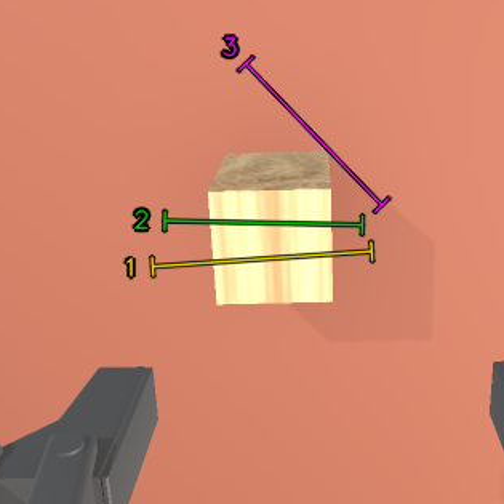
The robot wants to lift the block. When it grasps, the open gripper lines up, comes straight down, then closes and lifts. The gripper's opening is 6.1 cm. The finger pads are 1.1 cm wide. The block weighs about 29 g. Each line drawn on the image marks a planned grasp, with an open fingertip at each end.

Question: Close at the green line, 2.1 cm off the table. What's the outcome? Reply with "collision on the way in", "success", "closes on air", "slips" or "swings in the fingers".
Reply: success
